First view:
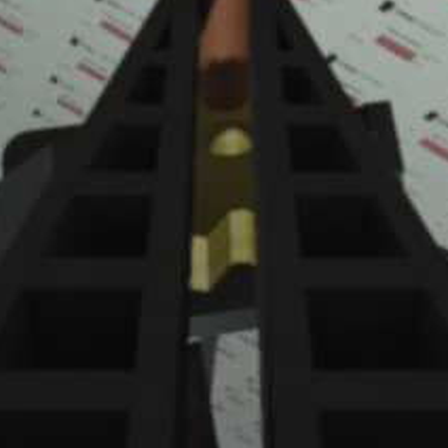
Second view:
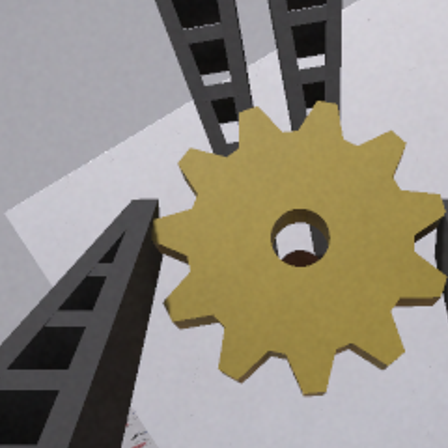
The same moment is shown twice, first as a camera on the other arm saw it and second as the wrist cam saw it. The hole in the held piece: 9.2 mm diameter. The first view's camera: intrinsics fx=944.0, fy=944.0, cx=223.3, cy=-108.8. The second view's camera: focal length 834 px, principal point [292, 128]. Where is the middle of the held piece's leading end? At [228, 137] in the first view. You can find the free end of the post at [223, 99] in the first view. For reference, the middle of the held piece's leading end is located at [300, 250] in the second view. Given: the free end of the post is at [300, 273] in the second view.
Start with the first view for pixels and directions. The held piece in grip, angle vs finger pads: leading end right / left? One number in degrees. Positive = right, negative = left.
0
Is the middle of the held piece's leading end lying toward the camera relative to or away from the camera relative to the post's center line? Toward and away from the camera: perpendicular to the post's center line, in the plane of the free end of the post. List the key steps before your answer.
Leading end at [228, 137], post at [223, 99]
Gap along the axis ≈ 4.3 mm
Pushed straight on, it lands at [228, 116]
Its miss has a component of 17.0 px toward the camera
Scale that way ≈ 4.54 px/mm
Offset = 17.0 / 4.54 = 3.7 mm
Answer: Toward
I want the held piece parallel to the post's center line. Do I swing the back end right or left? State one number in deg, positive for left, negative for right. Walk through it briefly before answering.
Leading end at [228, 137]
10 mm back along its center line: [229, 190]
If it were straight, that would be at [228, 182]
The difference has a component of 1.8 px right
At about 6.22 px/mm, that's 1.8 / 6.22 = 0.3 mm
Its back end leans asin(0.3 / 10) = 2° that way, so its leading end points left
Answer: 2
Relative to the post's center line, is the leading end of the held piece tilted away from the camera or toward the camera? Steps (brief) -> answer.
Leading end at [228, 137]
10 mm back along its center line: [229, 190]
If it were straight, that would be at [228, 182]
The difference has a component of 8.8 px toward the camera
At about 4.84 px/mm, that's 8.8 / 4.84 = 1.8 mm
Its back end leans asin(1.8 / 10) = 10° that way, so its leading end points away from the camera
Answer: Away
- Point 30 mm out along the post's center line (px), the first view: [223, 228]
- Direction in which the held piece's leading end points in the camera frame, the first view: [-0.03, -0.94, -0.34]
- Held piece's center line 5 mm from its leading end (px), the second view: [300, 243]
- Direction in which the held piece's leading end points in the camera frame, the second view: [0.01, 0.35, 0.93]
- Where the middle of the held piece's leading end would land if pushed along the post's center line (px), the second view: [300, 250]
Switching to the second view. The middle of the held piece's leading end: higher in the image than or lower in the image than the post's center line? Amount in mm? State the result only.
Higher, 3.8 mm
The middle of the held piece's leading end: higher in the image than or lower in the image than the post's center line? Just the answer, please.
Higher
